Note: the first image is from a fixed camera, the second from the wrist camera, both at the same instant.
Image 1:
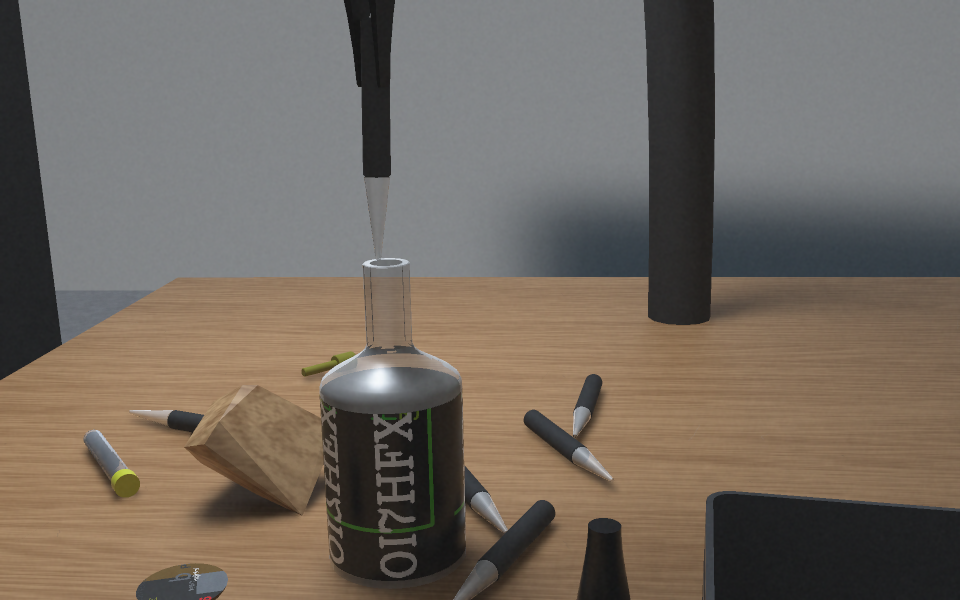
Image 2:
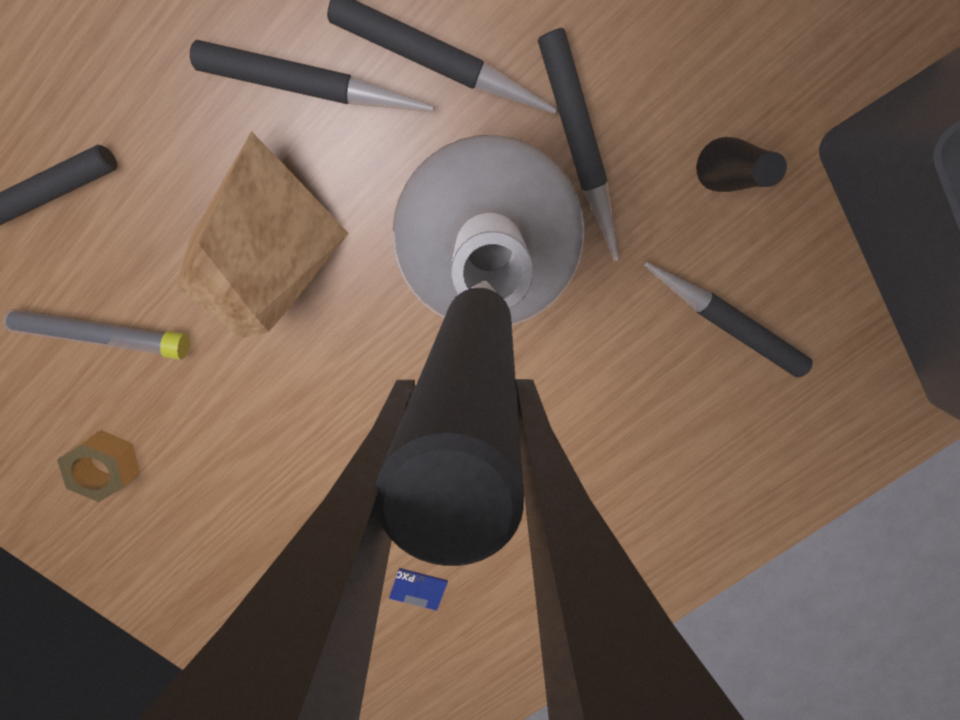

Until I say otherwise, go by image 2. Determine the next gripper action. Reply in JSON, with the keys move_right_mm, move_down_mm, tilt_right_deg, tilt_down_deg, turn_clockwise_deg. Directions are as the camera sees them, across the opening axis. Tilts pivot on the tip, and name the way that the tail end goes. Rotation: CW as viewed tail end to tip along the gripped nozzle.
{"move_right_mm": 2.0, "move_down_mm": -2.8, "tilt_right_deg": 2, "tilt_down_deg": 4, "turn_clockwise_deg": 0}
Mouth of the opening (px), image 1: [386, 262]
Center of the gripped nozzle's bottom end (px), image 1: [378, 259]
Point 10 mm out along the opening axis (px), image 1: [385, 241]
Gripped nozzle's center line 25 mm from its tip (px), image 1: [377, 204]
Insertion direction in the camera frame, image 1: [0.02, 0.97, 0.24]
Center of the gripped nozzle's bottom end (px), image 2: [484, 285]
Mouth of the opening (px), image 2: [492, 273]
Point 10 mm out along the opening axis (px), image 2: [493, 282]
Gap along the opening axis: 1.5 mm
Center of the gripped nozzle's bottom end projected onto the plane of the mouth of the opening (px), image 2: [484, 284]
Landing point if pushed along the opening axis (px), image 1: [378, 262]
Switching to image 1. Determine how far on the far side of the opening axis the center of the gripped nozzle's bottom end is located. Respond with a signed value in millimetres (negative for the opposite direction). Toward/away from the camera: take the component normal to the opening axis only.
-0.1
